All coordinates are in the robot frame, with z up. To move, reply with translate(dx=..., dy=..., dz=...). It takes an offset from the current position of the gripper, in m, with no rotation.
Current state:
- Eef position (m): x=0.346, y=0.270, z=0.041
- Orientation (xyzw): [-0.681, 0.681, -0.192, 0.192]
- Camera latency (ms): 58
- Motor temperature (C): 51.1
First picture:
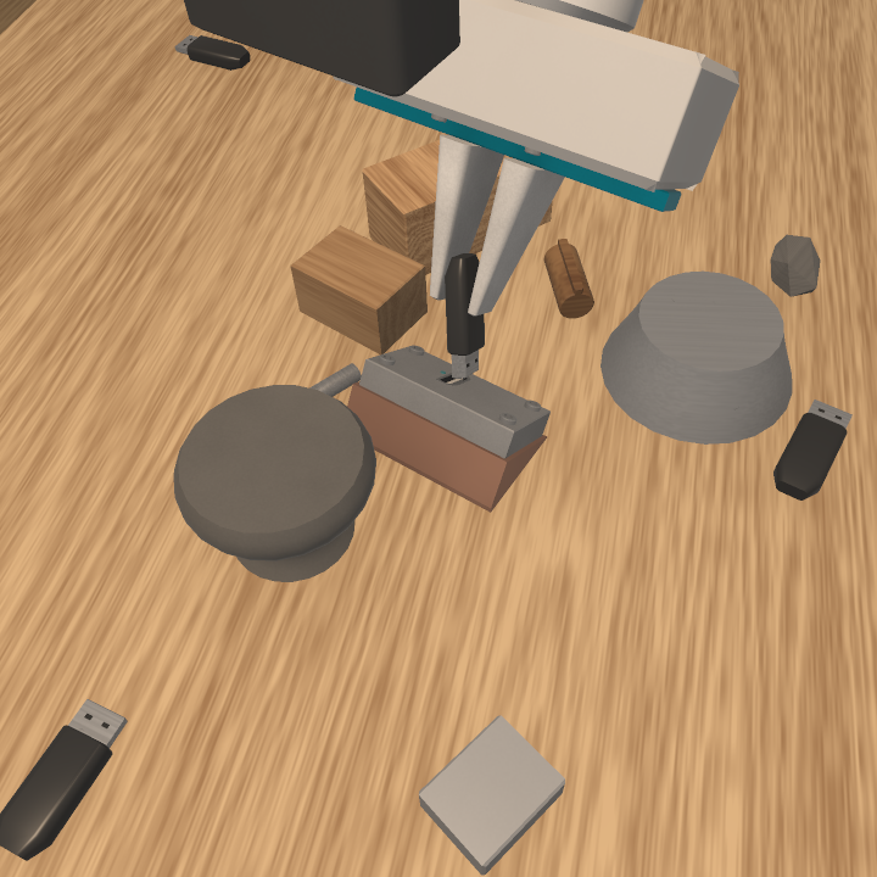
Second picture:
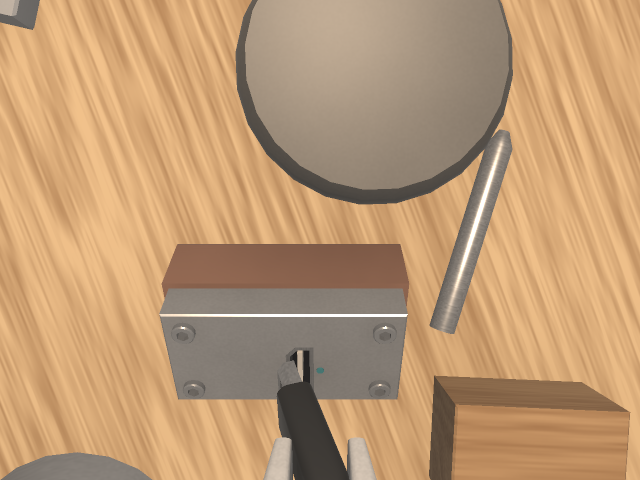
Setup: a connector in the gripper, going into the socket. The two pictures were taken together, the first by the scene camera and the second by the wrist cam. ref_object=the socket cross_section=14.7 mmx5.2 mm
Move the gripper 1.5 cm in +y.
translate(dx=0.000, dy=0.015, dz=0.000)
